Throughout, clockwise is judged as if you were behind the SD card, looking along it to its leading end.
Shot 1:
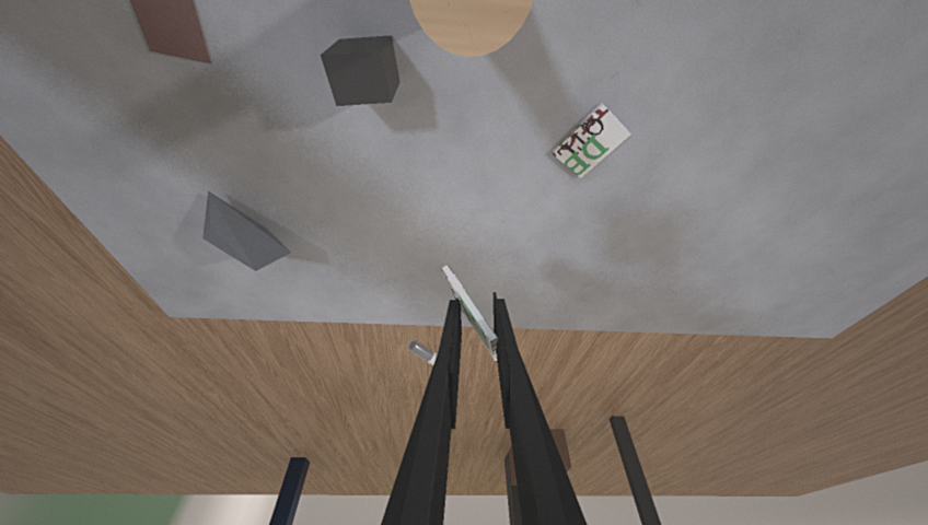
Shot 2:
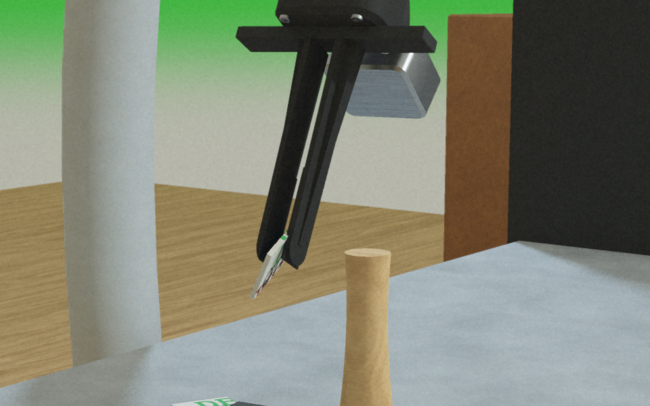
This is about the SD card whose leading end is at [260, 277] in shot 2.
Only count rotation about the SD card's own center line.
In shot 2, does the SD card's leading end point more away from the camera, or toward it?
Toward

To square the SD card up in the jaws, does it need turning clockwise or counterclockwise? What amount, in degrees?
Clockwise, 32 degrees
